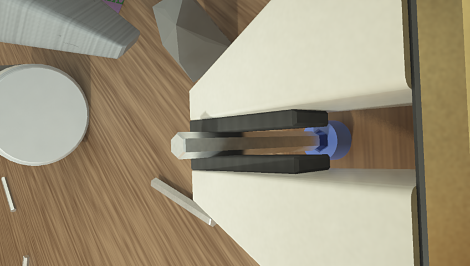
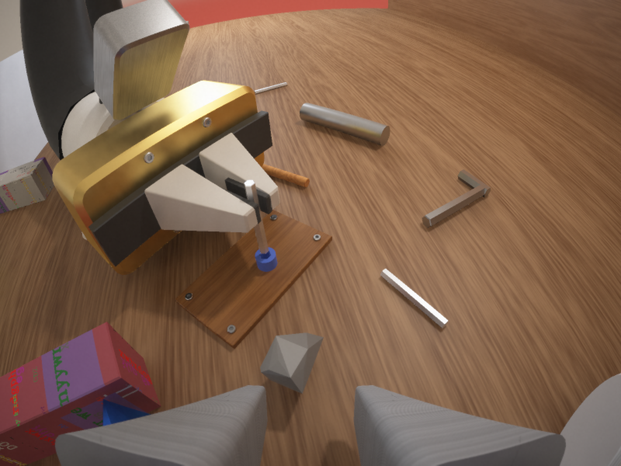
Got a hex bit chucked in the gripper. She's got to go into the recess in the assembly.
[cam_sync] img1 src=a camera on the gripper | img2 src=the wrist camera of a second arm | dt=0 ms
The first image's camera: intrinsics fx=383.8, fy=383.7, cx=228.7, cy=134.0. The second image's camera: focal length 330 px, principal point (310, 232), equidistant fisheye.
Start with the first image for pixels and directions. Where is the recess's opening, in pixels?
(319, 140)

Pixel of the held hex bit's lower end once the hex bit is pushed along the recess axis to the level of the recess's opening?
(319, 140)

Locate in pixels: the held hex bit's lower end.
(312, 140)

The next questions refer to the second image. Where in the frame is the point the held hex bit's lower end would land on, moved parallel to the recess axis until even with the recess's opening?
(265, 254)

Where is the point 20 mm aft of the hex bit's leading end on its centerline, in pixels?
(257, 219)

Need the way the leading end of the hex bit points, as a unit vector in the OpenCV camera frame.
[0.05, 0.71, 0.71]

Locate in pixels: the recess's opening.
(265, 254)

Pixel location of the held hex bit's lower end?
(264, 250)

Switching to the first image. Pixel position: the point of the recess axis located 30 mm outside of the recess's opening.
(227, 143)

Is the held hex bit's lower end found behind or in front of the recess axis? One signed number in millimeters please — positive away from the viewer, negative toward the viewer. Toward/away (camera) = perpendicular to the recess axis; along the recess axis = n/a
-0.1

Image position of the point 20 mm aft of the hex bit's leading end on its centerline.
(254, 142)

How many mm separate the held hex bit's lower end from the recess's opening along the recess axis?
2.7 mm
